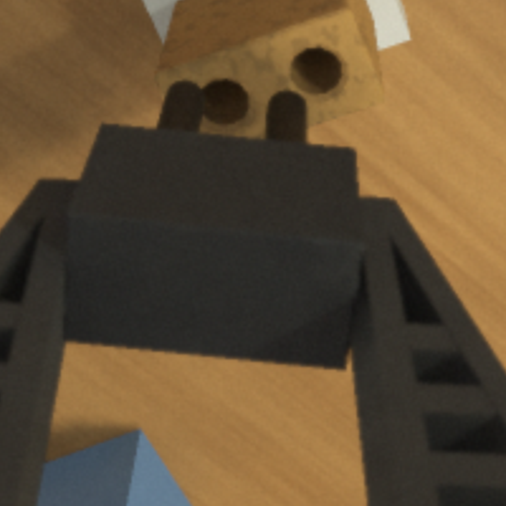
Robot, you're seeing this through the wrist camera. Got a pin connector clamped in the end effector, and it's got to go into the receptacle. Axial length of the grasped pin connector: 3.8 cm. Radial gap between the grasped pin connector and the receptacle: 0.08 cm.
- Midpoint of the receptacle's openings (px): (269, 89)
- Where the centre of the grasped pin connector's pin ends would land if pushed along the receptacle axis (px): (238, 86)

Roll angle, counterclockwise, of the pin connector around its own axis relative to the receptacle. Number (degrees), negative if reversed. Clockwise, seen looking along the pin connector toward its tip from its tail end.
-26.5

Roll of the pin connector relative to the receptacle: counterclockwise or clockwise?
Clockwise
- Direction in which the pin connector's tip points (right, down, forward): [0.05, -0.32, 0.95]
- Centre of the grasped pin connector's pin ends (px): (236, 103)

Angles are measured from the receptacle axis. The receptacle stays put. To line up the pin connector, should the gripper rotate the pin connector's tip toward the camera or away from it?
Rotate the tip 2.4° toward the camera.
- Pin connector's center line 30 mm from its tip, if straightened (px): (217, 256)
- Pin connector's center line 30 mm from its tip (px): (215, 245)
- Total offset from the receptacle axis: 4 mm
